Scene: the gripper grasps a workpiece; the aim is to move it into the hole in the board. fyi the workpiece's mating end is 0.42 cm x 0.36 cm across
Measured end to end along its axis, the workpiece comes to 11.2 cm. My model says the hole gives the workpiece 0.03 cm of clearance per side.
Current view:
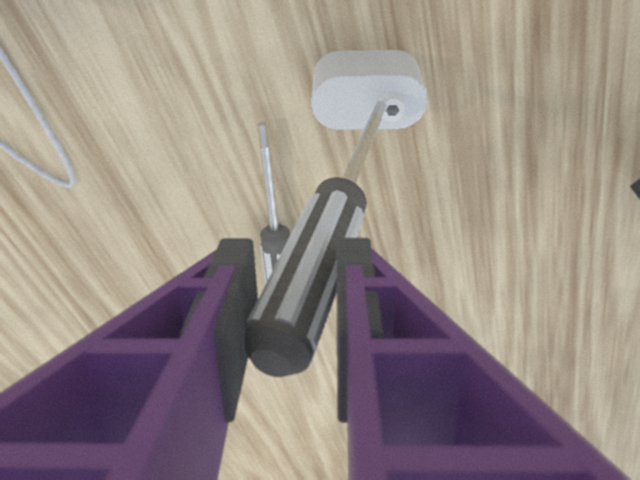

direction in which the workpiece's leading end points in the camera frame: [0.27, -0.62, 0.73]
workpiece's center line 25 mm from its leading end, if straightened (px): (386, 142)
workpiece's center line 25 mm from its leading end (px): (365, 140)
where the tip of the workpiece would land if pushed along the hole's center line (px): (380, 104)
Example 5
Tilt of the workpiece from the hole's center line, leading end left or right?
right
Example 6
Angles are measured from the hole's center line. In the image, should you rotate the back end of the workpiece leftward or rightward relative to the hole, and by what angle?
Rightward, 14°
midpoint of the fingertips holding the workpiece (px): (296, 276)
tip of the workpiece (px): (381, 105)
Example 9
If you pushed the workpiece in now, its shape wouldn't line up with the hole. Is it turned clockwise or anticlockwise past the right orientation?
It's turned anticlockwise past it.
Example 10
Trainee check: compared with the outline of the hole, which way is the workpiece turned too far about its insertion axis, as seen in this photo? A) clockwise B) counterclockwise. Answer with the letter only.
B
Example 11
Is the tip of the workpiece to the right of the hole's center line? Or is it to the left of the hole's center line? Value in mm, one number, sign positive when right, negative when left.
-3.6
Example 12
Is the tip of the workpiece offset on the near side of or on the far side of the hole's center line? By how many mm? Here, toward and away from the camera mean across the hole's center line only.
3.3 mm to the near side
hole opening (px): (392, 110)
